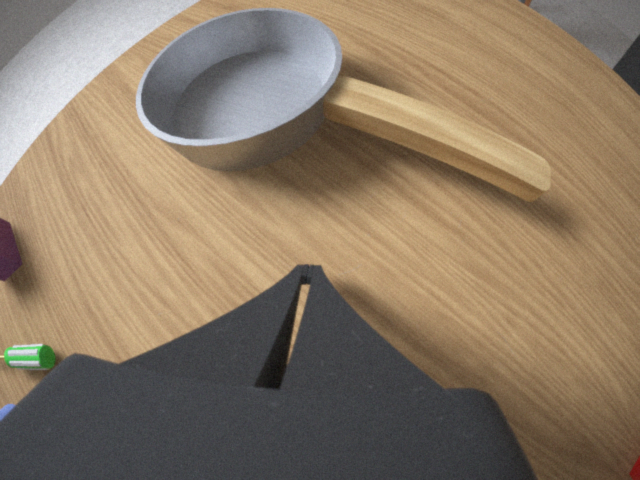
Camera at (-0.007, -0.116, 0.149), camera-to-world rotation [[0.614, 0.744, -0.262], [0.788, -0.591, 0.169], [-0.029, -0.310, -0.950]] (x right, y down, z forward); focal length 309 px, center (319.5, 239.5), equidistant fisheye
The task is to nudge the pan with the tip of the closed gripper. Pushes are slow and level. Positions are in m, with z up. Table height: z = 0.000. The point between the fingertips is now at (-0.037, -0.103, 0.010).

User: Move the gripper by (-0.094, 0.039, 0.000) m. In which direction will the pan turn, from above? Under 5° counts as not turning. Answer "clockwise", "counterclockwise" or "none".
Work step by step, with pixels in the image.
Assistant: The push goes from (309, 268) to (266, 107).
In the image, it goes mostly up.
The center of mass is at (257, 91).
The push's line passes through the center of mass.
Pushing up, through the center of mass, slides it with almost no turn.
Answer: none

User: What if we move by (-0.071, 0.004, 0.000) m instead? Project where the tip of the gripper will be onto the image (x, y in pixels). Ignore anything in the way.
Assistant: (235, 162)
